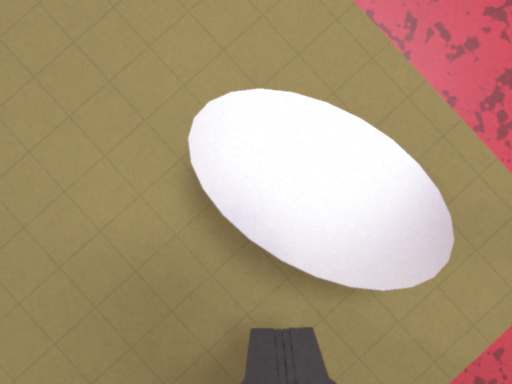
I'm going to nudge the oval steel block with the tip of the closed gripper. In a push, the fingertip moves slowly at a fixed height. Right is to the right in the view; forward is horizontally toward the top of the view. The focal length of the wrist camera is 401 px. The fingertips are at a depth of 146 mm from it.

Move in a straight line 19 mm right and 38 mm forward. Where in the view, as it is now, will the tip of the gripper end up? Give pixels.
(332, 239)

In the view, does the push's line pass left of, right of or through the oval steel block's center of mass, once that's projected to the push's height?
Right of it

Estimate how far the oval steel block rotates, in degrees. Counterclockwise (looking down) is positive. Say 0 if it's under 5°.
20

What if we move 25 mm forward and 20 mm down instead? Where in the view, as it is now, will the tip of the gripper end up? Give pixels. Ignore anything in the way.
(277, 267)

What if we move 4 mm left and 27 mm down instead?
(267, 322)
